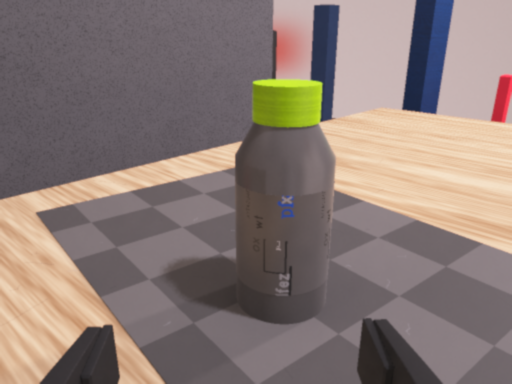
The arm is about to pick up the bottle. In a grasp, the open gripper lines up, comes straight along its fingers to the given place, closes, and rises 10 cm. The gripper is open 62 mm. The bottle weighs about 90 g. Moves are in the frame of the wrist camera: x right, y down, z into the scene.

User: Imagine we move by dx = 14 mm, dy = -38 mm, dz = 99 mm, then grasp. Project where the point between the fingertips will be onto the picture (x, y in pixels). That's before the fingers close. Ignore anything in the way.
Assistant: [275, 195]

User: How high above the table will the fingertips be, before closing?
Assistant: 45 mm

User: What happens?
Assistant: It's held firmly, and lifts cleanly.
